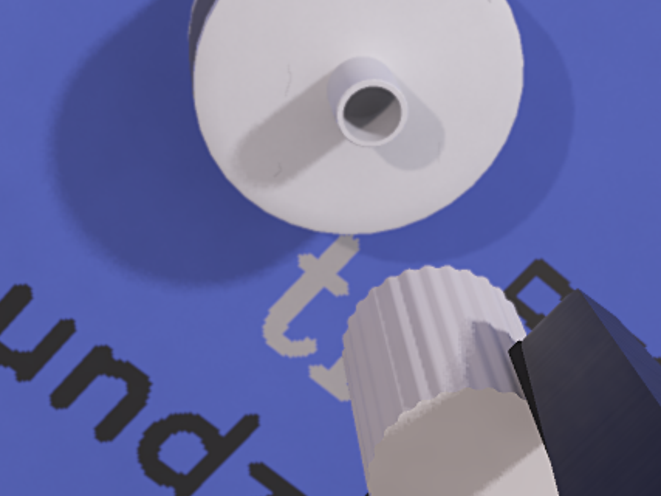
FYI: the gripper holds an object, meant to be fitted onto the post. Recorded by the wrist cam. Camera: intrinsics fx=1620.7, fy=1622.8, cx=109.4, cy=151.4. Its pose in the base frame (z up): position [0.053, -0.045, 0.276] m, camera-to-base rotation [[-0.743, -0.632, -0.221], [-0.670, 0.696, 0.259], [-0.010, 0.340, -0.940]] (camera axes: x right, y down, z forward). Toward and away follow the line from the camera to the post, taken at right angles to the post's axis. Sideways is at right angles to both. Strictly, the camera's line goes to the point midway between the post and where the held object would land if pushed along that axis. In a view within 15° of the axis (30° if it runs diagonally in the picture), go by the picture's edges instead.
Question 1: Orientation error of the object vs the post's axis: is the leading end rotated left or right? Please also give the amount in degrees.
right, 2°
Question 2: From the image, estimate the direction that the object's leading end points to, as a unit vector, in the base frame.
[0.01, -0.05, -1.00]
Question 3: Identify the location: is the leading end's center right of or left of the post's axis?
left
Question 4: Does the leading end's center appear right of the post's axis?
no
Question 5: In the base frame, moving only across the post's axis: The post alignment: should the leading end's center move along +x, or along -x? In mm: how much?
-x, 7 mm
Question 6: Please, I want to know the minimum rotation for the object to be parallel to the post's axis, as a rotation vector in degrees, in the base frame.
[3, 0, 0]
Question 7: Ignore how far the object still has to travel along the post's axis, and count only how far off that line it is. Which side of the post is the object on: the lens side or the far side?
the lens side
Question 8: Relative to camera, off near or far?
Near
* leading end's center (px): (432, 346)
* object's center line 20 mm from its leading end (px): (464, 454)
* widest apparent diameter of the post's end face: 73 px
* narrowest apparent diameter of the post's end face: 67 px
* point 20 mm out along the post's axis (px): (392, 159)
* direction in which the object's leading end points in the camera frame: [0.04, -0.38, 0.92]
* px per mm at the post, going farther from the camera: 6.2
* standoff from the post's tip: 86 mm
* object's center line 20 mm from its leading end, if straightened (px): (471, 447)
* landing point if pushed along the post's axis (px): (331, 88)
